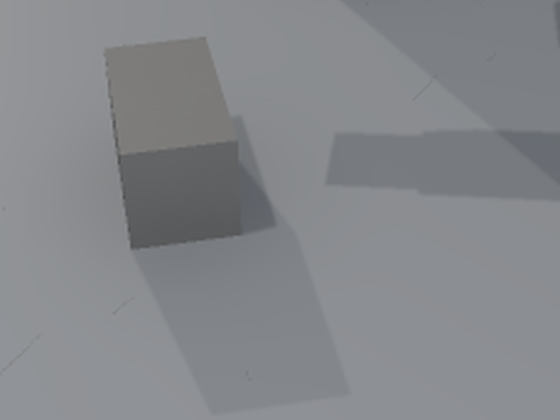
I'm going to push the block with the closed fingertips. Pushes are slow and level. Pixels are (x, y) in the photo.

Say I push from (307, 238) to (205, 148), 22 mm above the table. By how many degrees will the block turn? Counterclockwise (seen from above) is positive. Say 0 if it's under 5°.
0
